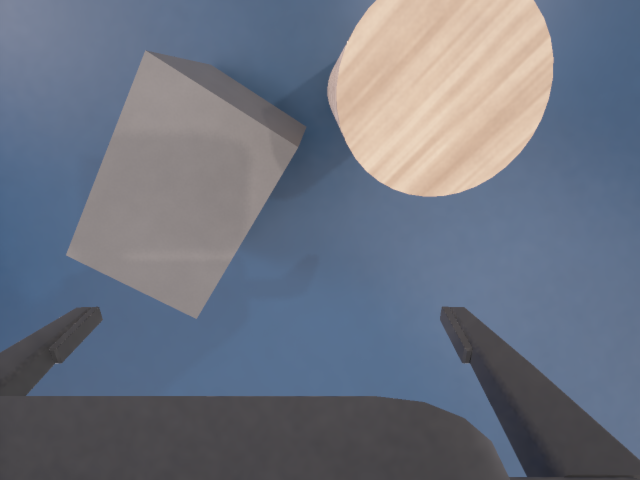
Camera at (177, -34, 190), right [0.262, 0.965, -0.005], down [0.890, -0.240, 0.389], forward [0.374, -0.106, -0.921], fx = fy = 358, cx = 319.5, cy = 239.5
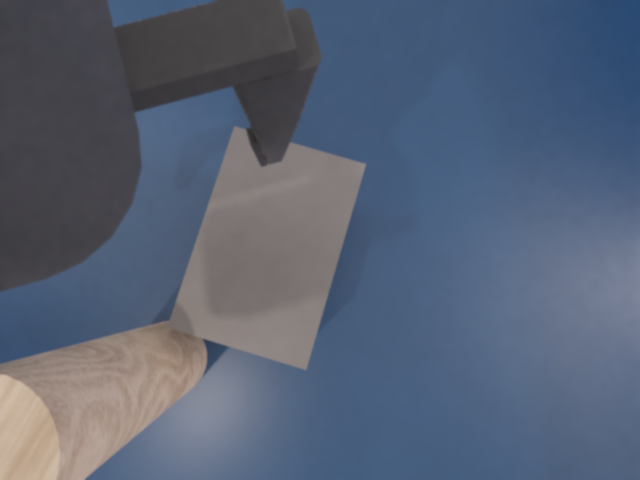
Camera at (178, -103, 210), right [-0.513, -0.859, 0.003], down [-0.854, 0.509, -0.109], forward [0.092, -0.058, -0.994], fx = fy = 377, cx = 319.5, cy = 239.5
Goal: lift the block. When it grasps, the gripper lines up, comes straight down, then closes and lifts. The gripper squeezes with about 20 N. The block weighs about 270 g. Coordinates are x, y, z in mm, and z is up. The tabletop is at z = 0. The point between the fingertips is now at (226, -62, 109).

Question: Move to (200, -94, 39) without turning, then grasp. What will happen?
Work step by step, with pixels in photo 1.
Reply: Open fingertips: (97, 185) and (308, 185)
Their height above the table: 39 mm
Way in: clear.
The fingers overlap it by 30 mm from their tips.
Width at the pads: 65 mm
Once gripped, the pads press on it about 30° from head-on.
Weight: about 270 g
Center of mass: (204, 181), 1 mm horizontally from the middle of where it's gripped
The pads can hold that.
Answer: It's held firmly, and lifts cleanly.

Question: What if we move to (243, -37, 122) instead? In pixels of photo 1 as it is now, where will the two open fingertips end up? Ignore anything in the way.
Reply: (197, 375) and (569, 375)

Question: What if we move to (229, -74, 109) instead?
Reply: (67, 330) and (397, 330)

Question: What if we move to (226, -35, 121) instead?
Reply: (175, 318) and (572, 317)

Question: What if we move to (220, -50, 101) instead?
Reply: (146, 268) and (472, 268)

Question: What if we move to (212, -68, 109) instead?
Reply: (54, 270) and (409, 270)

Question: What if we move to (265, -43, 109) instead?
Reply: (221, 401) and (521, 401)

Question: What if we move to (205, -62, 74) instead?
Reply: (128, 202) and (400, 201)
